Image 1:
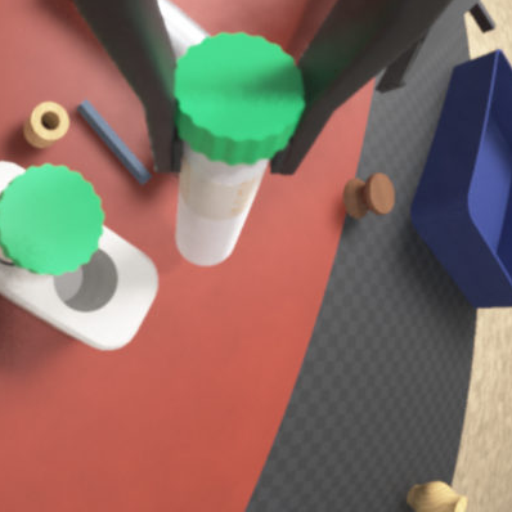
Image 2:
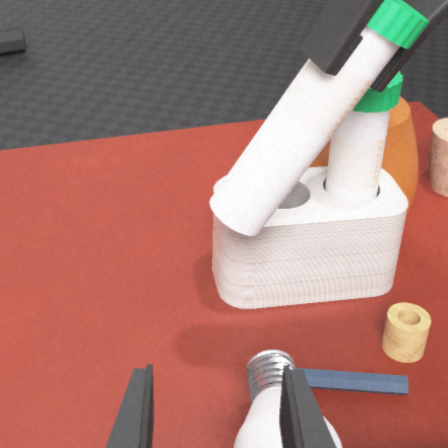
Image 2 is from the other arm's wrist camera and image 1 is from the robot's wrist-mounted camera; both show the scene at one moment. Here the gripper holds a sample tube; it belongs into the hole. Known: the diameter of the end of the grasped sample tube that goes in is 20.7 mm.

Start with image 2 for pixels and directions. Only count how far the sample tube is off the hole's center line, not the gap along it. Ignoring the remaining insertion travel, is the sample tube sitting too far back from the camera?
No.
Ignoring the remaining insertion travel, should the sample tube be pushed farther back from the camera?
Yes.
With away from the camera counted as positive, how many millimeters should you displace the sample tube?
37.6 mm
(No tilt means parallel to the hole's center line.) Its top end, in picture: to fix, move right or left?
left
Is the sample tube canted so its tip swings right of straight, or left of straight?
Left
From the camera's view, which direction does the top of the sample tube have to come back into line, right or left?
Left
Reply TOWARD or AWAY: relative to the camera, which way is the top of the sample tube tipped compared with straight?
AWAY
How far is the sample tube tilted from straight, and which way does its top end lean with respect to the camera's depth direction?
8 degrees, top end away from the camera
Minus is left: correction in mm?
17.4 mm
